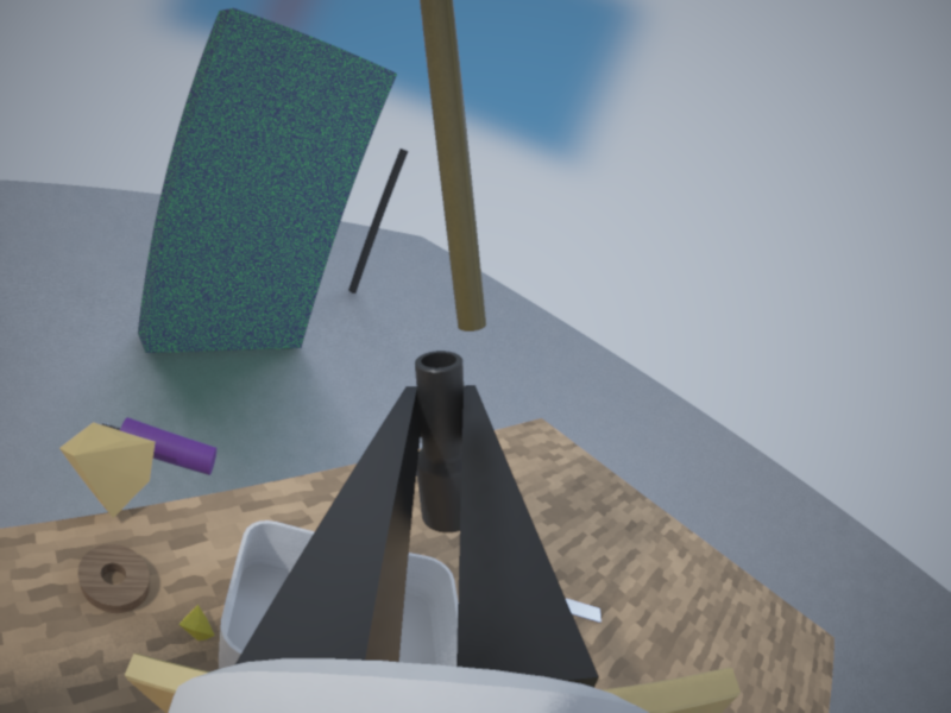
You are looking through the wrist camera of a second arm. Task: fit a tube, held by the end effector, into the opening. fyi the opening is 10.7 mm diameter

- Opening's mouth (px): (438, 360)
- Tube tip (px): (472, 325)
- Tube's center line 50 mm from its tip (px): (453, 152)
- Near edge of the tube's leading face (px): (472, 331)
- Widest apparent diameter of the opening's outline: 36 px
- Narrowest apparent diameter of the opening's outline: 15 px
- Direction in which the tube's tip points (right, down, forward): [0.10, 0.89, 0.46]
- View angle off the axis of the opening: 65°
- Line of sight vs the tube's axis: 67°
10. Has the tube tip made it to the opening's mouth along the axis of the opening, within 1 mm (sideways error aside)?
No
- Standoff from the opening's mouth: 10 mm
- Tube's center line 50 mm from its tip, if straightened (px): (467, 150)
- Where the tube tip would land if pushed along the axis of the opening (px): (472, 356)
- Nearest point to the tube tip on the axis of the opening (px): (436, 329)
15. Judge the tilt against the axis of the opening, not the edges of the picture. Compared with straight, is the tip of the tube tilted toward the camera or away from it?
The tip is tilted 2° away from the camera.
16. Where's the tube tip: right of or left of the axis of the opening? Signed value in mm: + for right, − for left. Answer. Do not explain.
+10
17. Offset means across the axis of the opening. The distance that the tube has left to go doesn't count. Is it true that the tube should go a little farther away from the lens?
No
